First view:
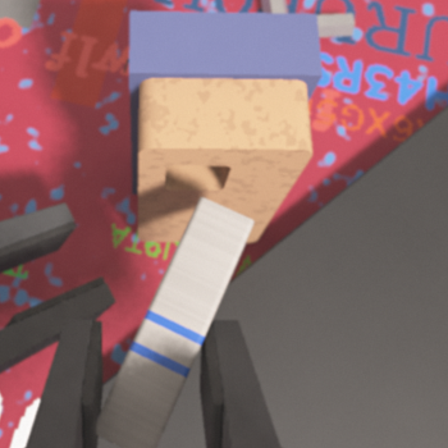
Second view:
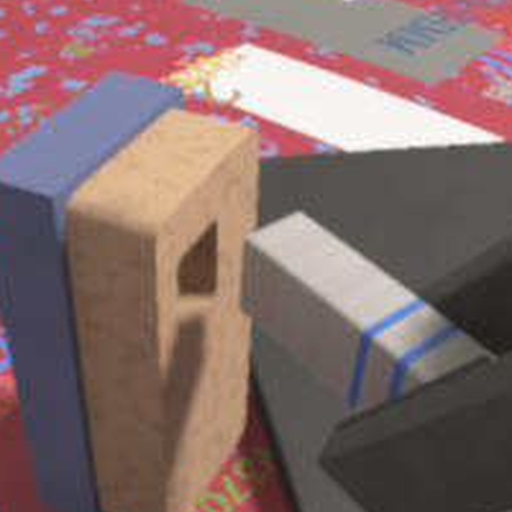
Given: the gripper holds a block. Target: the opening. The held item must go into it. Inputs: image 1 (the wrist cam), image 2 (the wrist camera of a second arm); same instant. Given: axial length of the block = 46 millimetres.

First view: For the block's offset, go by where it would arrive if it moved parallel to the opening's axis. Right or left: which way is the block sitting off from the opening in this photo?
right

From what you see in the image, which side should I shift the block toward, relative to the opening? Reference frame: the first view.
The left

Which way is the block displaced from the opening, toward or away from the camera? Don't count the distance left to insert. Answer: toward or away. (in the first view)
toward

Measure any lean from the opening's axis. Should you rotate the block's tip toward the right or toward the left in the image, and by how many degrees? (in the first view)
Toward the left, 25°
